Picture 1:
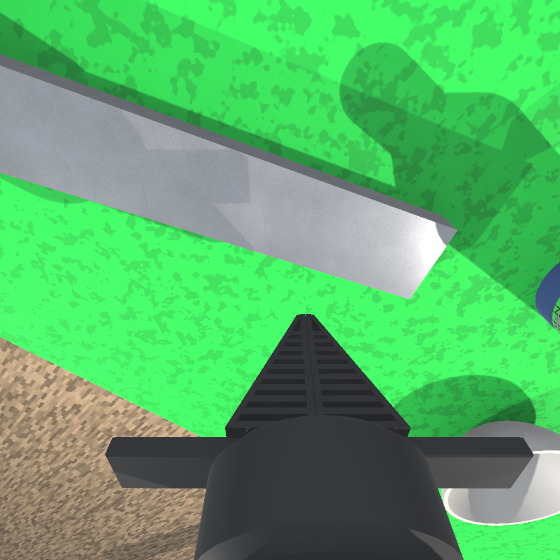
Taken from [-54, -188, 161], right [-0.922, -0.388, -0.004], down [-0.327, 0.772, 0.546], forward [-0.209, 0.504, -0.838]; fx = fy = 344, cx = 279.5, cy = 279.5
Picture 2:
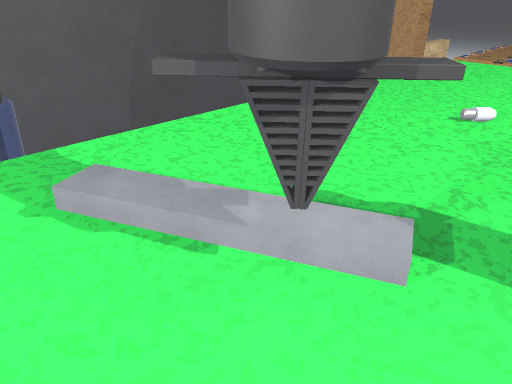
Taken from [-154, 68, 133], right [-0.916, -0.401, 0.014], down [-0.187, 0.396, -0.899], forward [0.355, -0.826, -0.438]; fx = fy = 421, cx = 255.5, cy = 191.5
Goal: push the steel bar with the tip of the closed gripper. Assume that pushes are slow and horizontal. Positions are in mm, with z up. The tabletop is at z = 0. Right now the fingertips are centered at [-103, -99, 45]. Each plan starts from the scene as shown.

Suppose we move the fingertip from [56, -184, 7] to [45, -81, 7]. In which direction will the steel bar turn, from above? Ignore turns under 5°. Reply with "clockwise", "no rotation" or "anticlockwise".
anticlockwise

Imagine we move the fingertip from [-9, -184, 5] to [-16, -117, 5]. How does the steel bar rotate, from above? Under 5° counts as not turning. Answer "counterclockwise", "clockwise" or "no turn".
counterclockwise

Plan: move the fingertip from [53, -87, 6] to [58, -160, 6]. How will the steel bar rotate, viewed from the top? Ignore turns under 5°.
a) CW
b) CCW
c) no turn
a
